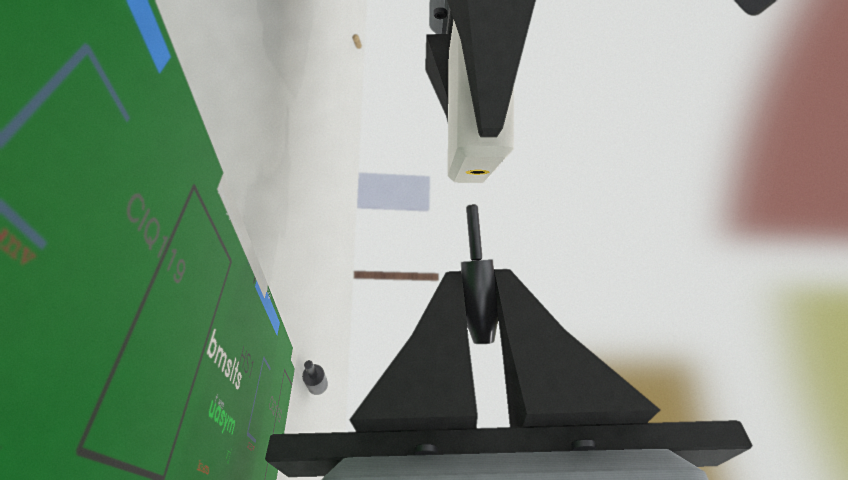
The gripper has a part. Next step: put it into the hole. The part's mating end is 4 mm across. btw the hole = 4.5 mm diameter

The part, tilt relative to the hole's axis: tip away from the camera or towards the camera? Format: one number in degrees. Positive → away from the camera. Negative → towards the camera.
-1

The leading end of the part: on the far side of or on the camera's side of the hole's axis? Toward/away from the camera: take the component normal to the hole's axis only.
far side

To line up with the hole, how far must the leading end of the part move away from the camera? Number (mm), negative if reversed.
-6.4

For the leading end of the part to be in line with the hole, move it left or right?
right

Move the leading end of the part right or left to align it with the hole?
right

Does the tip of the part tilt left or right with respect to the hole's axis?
left
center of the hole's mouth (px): (477, 172)
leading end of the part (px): (471, 204)
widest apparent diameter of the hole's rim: 15 px
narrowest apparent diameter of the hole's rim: 3 px
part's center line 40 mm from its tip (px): (482, 329)
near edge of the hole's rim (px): (477, 170)
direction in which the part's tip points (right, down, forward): [-0.08, -1.00, 0.04]
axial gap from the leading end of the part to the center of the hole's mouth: 9.2 mm
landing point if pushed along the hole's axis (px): (472, 176)
